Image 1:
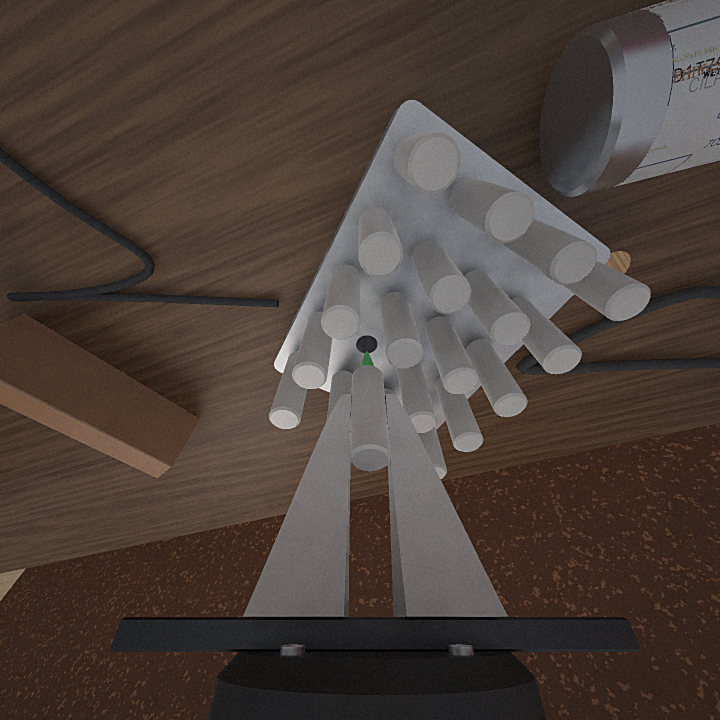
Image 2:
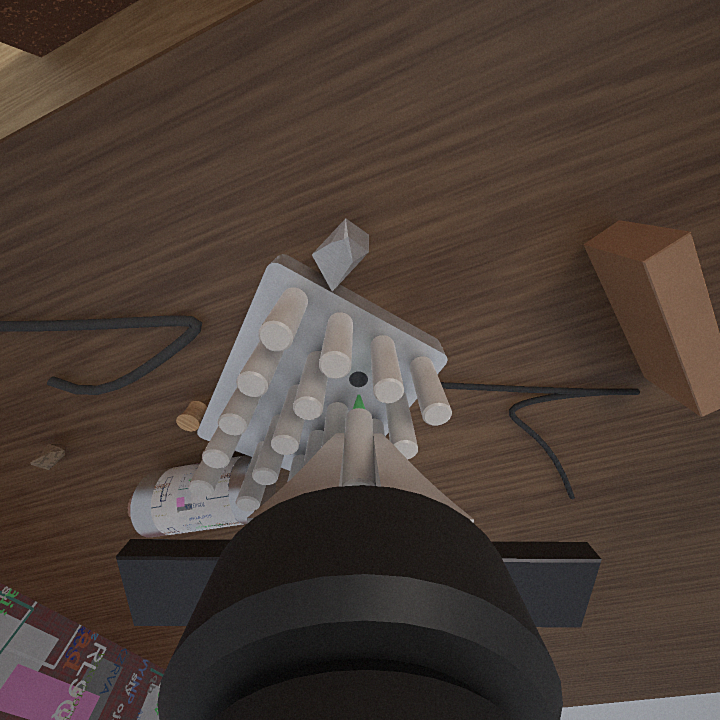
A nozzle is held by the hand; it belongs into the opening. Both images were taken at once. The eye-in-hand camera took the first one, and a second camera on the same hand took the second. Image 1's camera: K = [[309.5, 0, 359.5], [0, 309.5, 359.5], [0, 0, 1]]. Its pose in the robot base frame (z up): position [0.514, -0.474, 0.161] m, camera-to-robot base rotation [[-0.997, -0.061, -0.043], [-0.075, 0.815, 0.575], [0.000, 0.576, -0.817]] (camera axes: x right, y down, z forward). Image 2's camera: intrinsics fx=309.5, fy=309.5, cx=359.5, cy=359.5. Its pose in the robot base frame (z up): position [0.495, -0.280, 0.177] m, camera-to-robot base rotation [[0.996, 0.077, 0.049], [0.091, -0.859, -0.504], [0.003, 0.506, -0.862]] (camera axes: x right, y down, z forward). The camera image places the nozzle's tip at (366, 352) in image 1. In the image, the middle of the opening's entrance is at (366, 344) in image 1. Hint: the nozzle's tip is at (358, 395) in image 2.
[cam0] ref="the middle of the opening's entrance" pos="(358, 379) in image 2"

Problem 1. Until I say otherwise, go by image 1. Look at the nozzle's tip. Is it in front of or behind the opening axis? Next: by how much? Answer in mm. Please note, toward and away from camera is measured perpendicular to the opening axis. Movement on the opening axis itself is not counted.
in front, 2.9 mm
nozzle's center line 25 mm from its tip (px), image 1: (367, 385)
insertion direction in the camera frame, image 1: [0.00, -0.58, 0.82]
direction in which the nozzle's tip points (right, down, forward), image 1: [0.00, -0.58, 0.82]
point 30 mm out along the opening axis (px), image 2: (358, 411)
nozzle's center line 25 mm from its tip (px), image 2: (358, 425)
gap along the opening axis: 12.3 mm
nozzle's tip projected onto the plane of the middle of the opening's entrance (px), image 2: (358, 383)
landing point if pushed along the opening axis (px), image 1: (366, 340)
